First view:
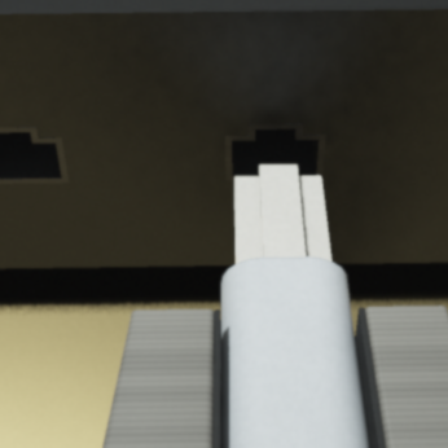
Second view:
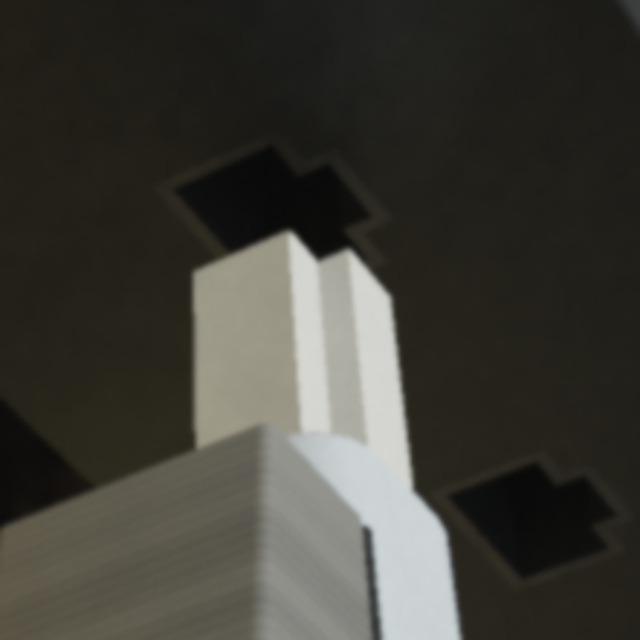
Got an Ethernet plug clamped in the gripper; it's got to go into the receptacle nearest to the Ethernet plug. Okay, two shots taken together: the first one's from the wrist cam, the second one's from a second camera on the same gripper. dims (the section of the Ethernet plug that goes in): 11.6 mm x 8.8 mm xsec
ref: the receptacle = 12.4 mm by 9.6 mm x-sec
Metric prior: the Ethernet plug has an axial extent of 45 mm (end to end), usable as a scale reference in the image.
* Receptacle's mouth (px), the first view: [274, 158]
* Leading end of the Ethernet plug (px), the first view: [277, 191]
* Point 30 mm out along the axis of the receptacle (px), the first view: [287, 354]
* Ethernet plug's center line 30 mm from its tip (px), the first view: [291, 410]
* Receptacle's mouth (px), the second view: [271, 224]
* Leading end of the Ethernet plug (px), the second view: [290, 303]
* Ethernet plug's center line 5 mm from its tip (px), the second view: [294, 370]
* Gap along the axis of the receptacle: 7.0 mm
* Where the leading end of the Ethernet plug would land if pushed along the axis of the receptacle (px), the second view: [284, 218]
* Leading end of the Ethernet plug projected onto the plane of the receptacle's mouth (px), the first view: [274, 153]

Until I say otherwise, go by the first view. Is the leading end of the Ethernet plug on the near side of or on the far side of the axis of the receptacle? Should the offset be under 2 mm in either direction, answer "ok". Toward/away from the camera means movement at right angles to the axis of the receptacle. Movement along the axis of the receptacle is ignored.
ok

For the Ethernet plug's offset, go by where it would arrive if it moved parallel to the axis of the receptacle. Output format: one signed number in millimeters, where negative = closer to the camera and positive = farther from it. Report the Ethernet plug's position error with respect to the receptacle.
-1.0

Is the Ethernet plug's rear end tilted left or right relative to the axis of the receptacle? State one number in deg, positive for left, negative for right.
0.0

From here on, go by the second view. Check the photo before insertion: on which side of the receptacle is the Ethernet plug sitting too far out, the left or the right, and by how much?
The right, 0.9 mm

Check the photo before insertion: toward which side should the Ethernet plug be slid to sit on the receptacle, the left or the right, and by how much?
The left, 0.9 mm
